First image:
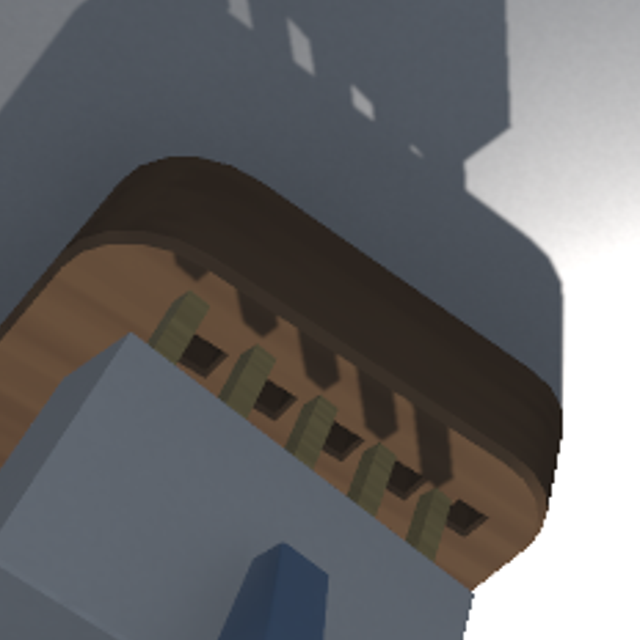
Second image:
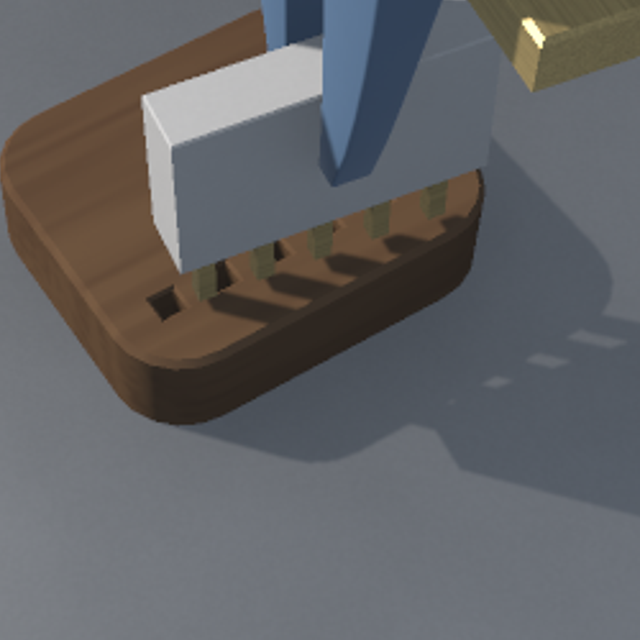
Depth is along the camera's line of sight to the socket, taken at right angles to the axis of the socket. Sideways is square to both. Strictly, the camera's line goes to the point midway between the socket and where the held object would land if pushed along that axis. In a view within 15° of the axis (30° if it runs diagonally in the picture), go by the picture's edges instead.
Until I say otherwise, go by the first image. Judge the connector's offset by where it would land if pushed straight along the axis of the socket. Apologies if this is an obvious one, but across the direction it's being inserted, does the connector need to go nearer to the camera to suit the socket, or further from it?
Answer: further
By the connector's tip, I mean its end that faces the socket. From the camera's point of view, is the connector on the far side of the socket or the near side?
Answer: The near side
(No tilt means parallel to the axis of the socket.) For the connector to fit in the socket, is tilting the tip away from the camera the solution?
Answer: Yes
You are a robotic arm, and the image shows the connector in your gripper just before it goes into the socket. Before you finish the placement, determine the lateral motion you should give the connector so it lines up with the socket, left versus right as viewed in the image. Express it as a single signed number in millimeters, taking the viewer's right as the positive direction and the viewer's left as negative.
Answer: +2.6 mm
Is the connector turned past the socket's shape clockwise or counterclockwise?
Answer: clockwise
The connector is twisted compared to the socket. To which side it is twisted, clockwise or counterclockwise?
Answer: Clockwise
